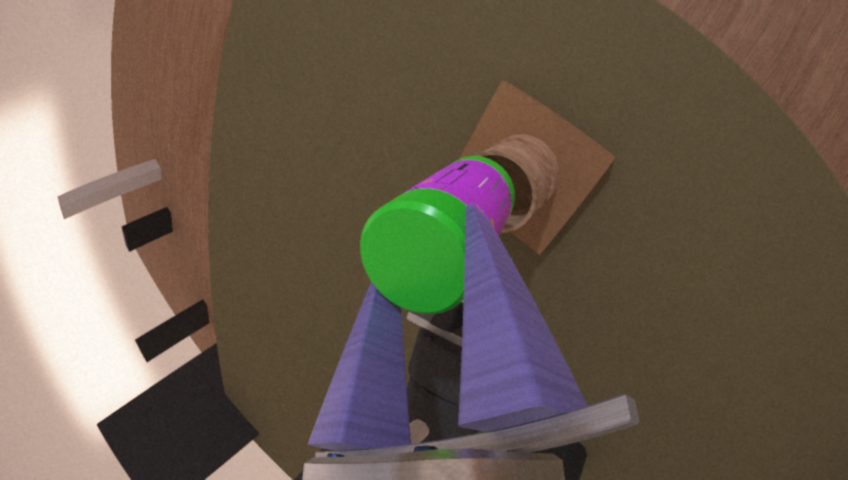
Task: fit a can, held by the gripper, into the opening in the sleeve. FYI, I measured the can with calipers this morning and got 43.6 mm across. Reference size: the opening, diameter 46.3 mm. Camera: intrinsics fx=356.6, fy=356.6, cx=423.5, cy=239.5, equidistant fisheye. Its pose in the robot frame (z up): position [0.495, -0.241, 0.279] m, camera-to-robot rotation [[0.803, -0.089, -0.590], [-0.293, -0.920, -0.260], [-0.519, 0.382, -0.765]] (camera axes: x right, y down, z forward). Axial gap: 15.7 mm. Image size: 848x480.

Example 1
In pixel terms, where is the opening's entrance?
[495, 192]
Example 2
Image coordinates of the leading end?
[477, 193]
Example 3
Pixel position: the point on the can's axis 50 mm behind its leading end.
[449, 223]
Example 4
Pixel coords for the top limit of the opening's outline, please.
[497, 155]
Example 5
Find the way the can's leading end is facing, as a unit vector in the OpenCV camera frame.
[0.38, -0.38, 0.85]
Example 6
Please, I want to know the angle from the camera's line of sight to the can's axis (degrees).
21 degrees
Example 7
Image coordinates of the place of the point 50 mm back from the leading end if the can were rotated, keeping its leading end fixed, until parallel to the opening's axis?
[432, 224]
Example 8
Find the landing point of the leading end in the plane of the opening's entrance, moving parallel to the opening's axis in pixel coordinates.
[487, 186]
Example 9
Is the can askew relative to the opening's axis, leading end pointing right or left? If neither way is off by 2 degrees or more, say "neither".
Left
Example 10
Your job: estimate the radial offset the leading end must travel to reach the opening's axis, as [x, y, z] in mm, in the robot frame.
[3.9, -4.7, 0.0]
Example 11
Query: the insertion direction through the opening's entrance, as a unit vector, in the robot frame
[0.00, 0.00, -1.00]
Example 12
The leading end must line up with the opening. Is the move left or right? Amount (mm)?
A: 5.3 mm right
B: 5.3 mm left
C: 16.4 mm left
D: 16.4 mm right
A
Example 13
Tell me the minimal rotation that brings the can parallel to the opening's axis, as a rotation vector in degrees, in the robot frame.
[-1, -9, 0]
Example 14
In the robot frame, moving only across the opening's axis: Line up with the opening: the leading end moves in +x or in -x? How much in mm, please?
+x, 3.9 mm
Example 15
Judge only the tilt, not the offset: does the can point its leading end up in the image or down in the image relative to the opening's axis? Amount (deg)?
Down, 2 degrees
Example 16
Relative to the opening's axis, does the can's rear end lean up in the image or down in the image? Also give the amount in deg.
Up, 2 degrees
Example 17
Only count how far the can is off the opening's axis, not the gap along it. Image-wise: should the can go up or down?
Down
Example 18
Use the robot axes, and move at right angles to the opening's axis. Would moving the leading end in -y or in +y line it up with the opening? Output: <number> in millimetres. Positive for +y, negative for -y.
-4.7
